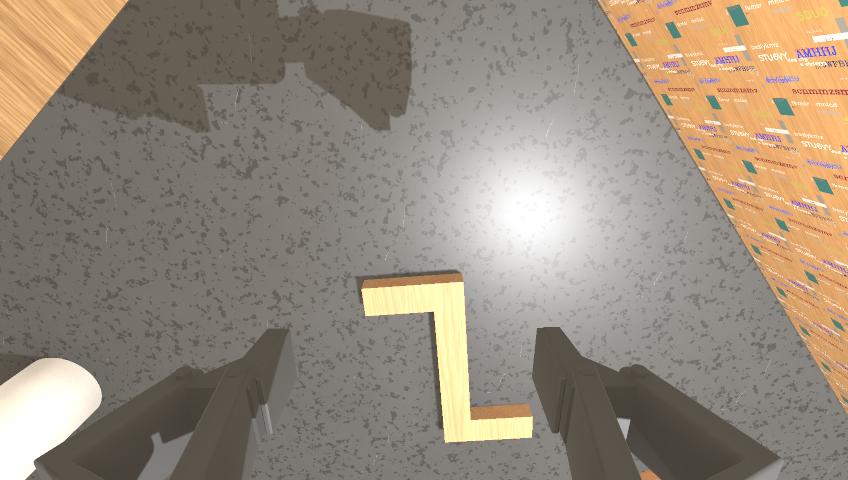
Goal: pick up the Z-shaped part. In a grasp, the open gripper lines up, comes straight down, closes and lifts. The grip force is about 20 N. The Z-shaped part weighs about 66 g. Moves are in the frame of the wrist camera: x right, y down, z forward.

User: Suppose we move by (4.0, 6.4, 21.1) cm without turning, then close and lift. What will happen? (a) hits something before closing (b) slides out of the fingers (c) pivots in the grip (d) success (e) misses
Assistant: d

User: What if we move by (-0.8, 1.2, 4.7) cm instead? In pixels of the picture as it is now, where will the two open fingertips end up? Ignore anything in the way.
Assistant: (309, 350) and (490, 349)

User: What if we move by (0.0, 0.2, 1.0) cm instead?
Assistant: (302, 350) and (526, 349)
